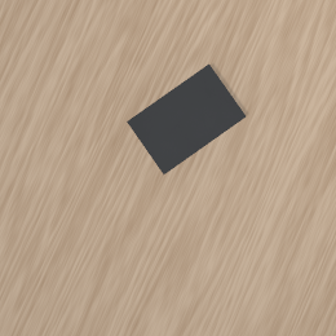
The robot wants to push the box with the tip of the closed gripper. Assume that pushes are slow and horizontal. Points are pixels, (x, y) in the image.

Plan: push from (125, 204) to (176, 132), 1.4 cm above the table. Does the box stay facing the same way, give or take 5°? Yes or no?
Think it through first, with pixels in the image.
In the image, it goes mostly up.
The center of mass is at (186, 118).
The push's line passes through the center of mass.
Pushing up, through the center of mass, slides it with almost no turn.
Answer: Yes
